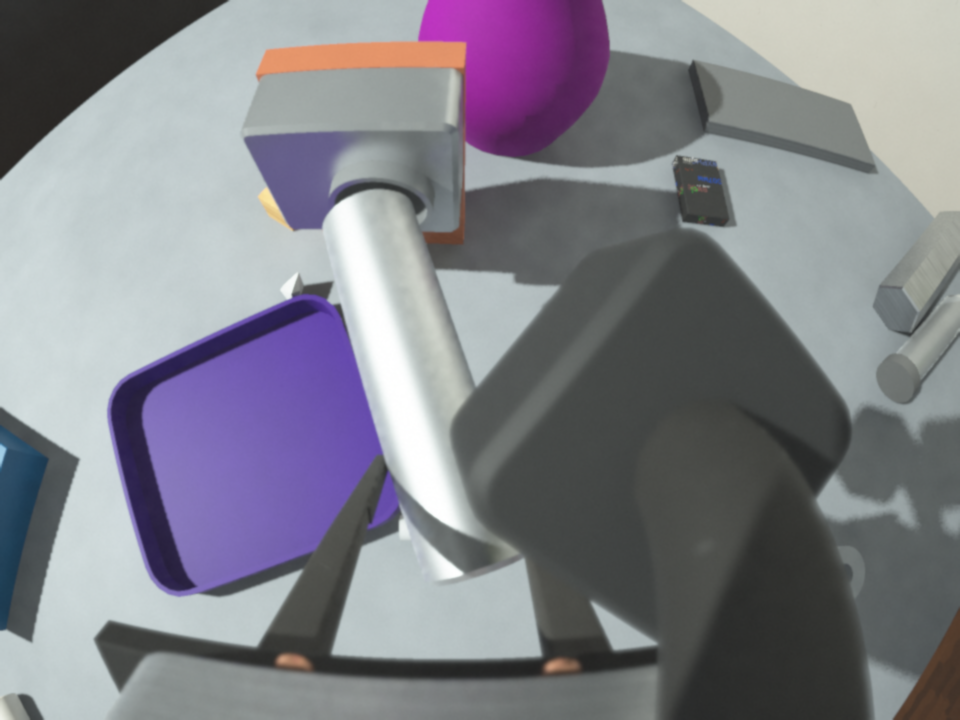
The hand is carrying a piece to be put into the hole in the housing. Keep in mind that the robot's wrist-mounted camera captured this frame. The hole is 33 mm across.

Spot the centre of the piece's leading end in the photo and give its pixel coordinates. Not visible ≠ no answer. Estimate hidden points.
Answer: [366, 215]
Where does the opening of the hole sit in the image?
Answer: [380, 209]
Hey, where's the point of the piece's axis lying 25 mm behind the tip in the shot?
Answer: [385, 279]
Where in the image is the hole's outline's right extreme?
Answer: [426, 215]
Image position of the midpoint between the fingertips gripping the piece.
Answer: [446, 460]
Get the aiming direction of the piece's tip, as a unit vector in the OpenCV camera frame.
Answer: [-0.32, -0.91, 0.27]
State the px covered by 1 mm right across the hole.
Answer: 2.8
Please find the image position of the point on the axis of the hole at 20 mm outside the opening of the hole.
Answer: [373, 258]
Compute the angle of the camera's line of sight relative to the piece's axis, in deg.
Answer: 56°
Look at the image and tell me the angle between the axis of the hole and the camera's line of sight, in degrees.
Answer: 57°
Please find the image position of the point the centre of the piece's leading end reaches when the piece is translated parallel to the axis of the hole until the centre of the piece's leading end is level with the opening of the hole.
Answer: [370, 193]
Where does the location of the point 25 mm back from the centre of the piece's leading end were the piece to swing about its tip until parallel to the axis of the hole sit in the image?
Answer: [356, 283]
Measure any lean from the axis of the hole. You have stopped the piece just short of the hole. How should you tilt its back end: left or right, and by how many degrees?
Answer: Left, 21°
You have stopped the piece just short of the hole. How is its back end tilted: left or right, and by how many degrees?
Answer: Right, 21°
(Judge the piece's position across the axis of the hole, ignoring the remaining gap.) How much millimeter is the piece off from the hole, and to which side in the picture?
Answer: 4.2 mm to the left
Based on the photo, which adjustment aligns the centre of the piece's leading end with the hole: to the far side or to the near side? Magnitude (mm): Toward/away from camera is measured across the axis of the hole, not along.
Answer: Far side, 8.9 mm
